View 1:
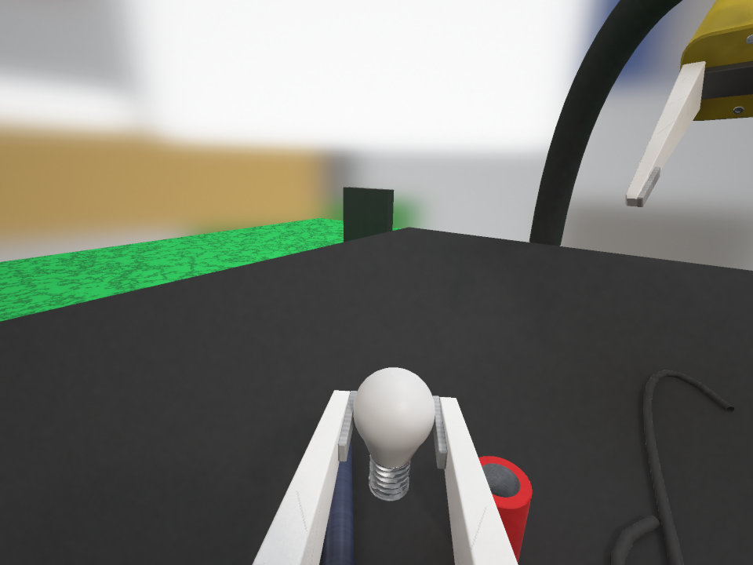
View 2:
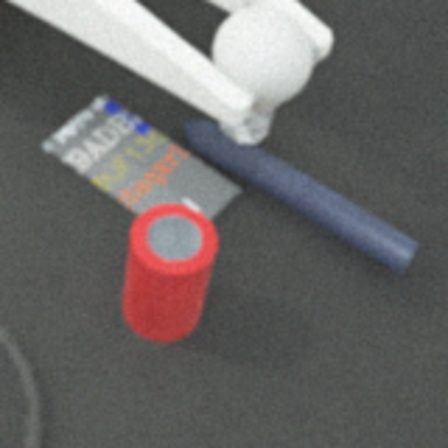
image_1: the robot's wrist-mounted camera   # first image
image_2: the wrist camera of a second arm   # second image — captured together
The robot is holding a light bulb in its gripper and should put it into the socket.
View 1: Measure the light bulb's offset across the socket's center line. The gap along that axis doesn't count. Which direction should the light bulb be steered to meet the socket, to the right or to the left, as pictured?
It should be steered to the right.
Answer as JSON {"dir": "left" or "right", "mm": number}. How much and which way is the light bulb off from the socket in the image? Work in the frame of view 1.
{"dir": "left", "mm": 37.7}
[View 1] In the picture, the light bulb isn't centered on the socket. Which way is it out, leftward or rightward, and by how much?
Leftward, 37.7 mm
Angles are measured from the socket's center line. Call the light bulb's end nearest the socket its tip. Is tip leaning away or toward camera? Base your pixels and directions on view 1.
toward
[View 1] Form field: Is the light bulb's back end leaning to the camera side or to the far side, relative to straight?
The back end leans 3° to the far side.
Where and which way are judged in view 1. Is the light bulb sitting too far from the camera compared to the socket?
No
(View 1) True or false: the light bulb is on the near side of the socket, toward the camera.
True
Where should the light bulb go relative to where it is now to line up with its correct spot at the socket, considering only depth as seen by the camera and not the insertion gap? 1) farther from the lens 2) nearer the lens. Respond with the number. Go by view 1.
1
